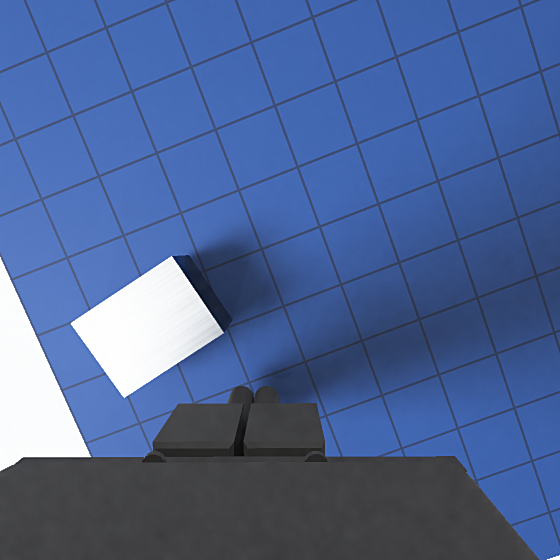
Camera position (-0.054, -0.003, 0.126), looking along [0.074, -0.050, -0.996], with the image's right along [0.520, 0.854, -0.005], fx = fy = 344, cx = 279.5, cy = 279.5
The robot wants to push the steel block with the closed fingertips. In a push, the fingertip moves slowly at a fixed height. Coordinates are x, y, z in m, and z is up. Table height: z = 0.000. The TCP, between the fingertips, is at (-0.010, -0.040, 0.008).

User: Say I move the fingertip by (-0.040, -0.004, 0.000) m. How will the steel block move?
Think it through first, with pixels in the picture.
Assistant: The push goes from (254, 407) to (185, 318).
In the picture, it goes mostly up.
The center of mass is at (158, 321).
The push's line passes right of the center of mass.
Pushing up, right of the center of mass, turns it counterclockwise.
Answer: It slides, and turns counterclockwise by about 30° (seen from above).
